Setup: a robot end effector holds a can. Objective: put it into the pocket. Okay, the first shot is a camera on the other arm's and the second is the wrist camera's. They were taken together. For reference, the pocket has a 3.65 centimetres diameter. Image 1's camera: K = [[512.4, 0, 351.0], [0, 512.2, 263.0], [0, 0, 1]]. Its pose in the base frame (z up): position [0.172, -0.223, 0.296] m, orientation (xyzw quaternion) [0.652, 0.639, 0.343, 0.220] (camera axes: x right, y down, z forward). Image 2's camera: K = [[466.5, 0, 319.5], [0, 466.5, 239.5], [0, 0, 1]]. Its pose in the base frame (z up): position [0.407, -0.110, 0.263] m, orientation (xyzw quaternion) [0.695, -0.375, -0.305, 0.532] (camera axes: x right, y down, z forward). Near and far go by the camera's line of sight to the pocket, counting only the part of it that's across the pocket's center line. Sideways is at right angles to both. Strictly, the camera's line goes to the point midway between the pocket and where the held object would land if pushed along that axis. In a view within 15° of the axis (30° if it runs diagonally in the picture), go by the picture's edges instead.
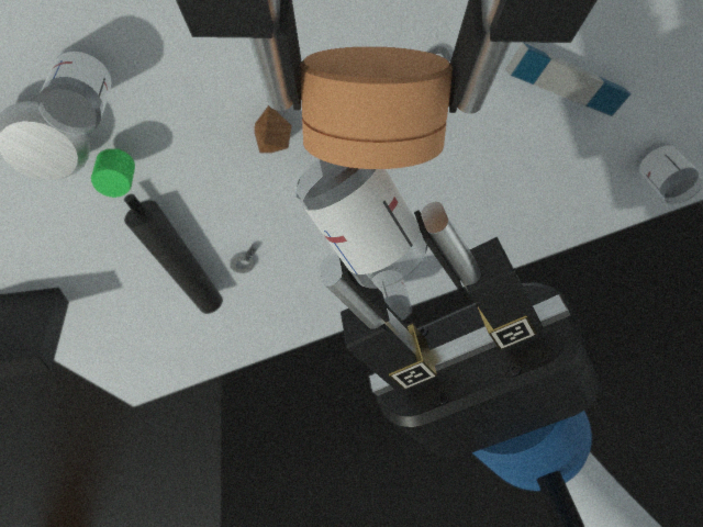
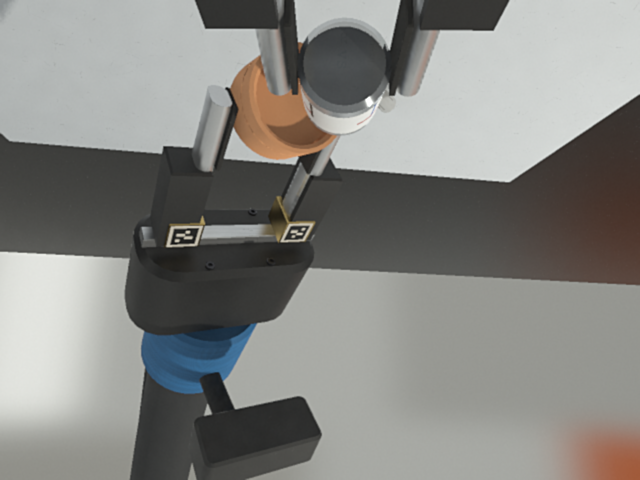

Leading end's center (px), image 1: (329, 165)
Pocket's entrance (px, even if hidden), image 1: (373, 141)
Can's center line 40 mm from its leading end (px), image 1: (389, 256)
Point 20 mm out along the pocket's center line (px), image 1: (371, 199)
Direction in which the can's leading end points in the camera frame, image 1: [-0.51, -0.72, -0.47]
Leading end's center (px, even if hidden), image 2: (340, 99)
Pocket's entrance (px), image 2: (300, 98)
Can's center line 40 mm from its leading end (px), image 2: (344, 67)
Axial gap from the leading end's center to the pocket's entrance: 7.8 mm
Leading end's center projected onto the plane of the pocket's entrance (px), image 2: (330, 103)
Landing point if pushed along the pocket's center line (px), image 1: (329, 141)

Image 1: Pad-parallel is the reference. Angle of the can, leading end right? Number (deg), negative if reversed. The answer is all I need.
0

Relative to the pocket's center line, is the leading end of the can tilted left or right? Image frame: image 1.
Left
